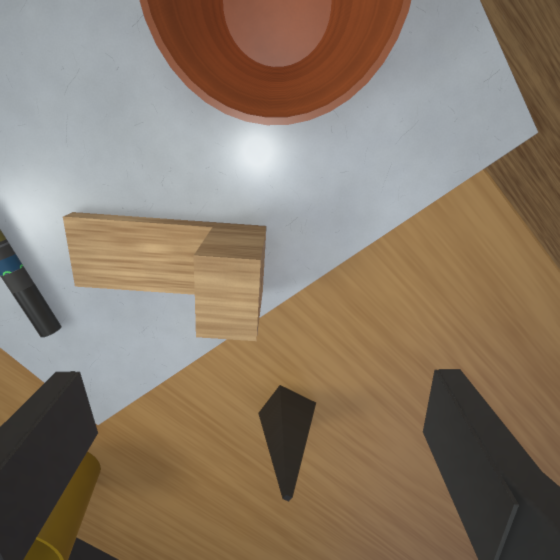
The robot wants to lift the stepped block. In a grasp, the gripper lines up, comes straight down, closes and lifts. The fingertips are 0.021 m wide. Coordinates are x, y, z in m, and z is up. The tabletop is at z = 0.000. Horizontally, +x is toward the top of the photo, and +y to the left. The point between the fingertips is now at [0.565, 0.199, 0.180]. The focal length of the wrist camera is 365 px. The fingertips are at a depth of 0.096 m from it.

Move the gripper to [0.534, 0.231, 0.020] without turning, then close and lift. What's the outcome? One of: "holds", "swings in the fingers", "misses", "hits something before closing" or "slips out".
holds

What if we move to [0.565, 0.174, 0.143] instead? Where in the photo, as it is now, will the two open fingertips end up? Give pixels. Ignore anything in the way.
[212, 328] and [463, 326]

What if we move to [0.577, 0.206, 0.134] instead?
[126, 286] and [369, 283]

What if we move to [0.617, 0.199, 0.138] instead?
[121, 177] and [406, 173]

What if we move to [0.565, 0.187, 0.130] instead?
[184, 311] and [413, 308]

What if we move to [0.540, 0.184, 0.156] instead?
[181, 407] and [434, 406]
